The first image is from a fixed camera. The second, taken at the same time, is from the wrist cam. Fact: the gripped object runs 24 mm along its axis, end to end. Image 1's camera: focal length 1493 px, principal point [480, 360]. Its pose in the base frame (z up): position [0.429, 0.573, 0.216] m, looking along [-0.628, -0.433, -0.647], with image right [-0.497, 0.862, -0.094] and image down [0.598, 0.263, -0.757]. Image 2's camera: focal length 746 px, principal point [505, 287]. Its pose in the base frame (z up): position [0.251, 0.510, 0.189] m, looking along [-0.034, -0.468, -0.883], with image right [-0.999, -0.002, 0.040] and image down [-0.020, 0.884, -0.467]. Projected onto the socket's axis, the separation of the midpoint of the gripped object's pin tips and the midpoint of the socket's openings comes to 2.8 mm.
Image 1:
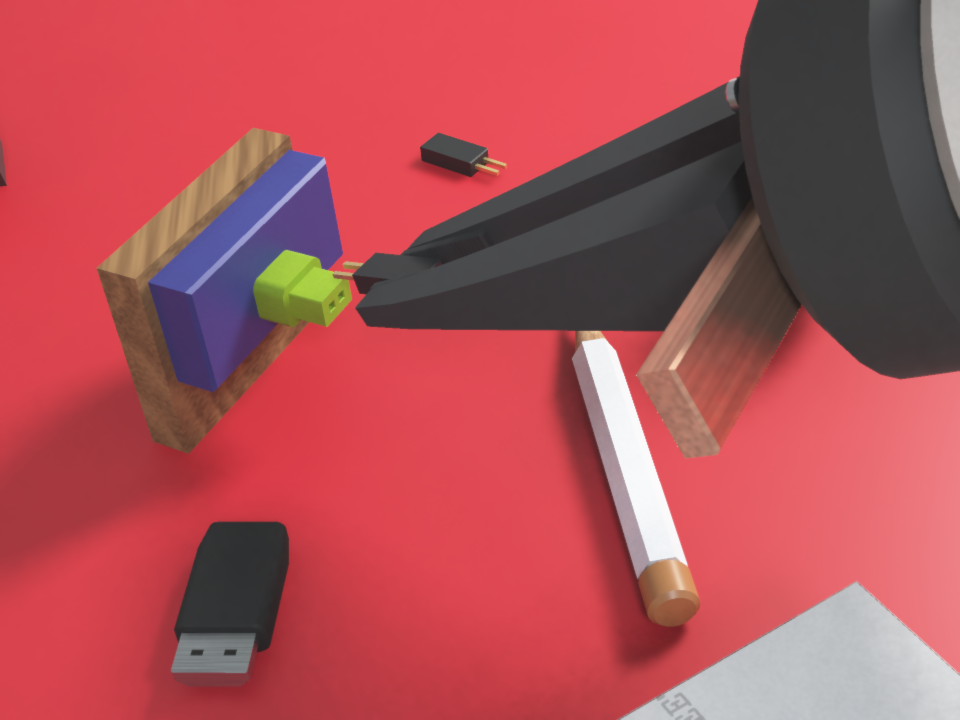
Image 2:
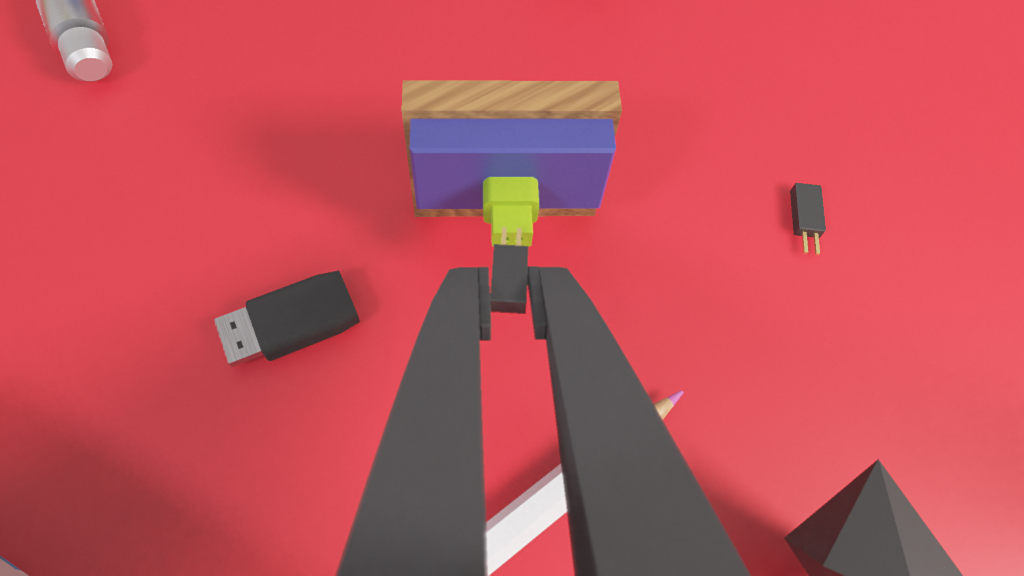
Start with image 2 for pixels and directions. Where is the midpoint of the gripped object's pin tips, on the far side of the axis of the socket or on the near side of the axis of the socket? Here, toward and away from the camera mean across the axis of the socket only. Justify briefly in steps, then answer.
Image 2: tip at [511, 229], socket at [512, 239]
Image 1: tip at [339, 269], socket at [336, 301]
Let g be the gap along the axis, d the offset away from image 2's camera, and s the offset to the right in image 2
s ≈ 0.0 mm
In image 2 it looks -2.5 mm out along the axis: 0.85 g + 0.52 d = -2.5
In image 1 it looks -6.2 mm across the axis (down is positive): 0.66 d - 0.75 s = -6.2
Solving: g = 2.8 mm, d = -9.4 mm
Answer: near side
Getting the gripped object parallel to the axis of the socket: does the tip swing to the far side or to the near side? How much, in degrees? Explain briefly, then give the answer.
Tip at [511, 229]
20 mm back along its center line: [508, 293]
If it were straight, that would be at [514, 304]
The difference has a component of 9.1 px to the near side
At about 2.03 px/mm, that's 9.1 / 2.03 = 4.5 mm
Its tail end leans asin(4.5 / 20) = 13° that way, so its tip points to the far side
Answer: near side, 13°
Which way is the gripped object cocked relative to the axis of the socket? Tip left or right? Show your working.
Tip at [511, 229]
20 mm back along its center line: [508, 293]
If it were straight, that would be at [514, 304]
The difference has a component of 5.8 px left
At about 4.48 px/mm, that's 5.8 / 4.48 = 1.3 mm
Its tail end leans asin(1.3 / 20) = 4° that way, so its tip points right
Answer: right
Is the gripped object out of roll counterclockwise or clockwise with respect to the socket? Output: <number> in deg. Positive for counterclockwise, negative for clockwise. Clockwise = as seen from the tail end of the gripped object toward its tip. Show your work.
Across its tip, its midline runs from [502, 228] to [521, 229]
Matched to the socket, that would run from [502, 228] to [521, 229]
So it's rolled about 0°
Answer: 0
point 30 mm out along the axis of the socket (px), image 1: [464, 335]
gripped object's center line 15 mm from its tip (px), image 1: [396, 276]
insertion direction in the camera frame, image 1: [-0.88, -0.24, 0.41]
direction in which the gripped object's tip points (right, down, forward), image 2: [0.04, -0.76, 0.65]
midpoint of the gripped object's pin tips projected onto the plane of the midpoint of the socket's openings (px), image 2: [511, 219]
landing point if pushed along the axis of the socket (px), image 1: [328, 266]
